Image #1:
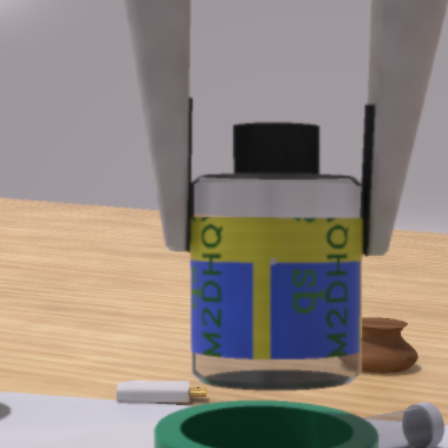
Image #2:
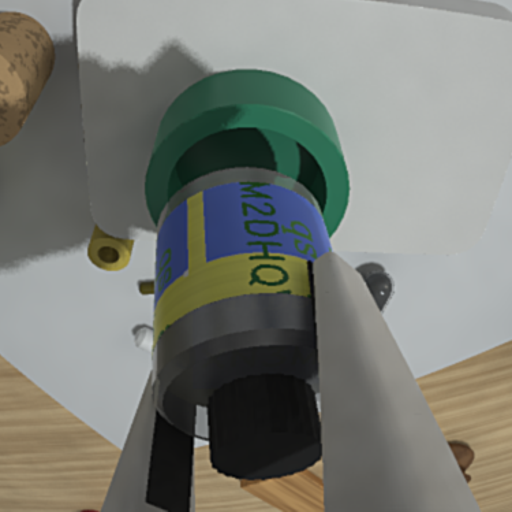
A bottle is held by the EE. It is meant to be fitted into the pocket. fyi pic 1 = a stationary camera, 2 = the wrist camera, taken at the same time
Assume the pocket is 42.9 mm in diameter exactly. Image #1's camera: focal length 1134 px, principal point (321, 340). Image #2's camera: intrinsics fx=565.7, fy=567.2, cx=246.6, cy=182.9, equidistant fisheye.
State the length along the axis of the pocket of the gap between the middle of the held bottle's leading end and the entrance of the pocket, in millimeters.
12.7
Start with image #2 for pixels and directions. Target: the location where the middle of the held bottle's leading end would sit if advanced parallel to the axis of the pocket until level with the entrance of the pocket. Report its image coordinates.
(240, 200)
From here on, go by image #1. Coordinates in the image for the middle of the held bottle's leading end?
(276, 379)
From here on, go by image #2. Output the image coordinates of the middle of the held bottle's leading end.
(239, 230)
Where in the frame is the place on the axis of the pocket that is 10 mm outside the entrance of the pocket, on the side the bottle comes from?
(247, 221)
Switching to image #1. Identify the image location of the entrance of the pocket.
(267, 428)
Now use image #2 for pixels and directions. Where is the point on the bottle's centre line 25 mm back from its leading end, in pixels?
(249, 306)
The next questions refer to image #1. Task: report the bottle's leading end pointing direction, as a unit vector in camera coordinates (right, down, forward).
[0.00, 0.99, 0.10]
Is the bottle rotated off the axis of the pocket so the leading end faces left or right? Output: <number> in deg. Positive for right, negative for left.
1.8
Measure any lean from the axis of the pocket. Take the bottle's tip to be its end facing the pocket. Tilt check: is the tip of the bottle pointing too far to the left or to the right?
right
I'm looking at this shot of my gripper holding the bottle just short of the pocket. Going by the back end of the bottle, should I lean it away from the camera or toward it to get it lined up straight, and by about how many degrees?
Toward the camera, 5.9°
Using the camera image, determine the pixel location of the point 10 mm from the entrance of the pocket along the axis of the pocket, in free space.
(268, 389)
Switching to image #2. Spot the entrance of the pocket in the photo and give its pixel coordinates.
(247, 198)
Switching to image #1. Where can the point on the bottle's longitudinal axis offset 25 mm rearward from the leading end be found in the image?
(276, 277)
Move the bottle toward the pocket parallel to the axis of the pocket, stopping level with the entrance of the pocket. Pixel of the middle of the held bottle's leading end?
(274, 429)
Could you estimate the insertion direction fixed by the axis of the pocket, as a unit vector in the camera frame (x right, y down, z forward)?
[-0.04, 0.98, 0.20]
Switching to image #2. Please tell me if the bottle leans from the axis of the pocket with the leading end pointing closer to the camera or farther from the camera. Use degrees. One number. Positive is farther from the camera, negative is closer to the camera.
-3.4
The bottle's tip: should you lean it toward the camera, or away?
away
